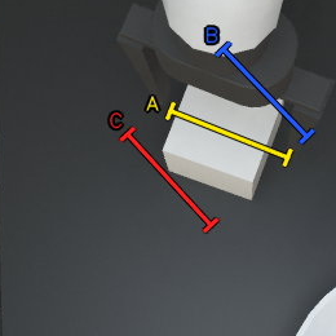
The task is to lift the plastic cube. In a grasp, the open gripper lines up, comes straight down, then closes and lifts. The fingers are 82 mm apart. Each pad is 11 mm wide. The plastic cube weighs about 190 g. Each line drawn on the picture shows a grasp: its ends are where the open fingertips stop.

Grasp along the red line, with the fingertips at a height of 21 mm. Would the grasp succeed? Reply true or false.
false
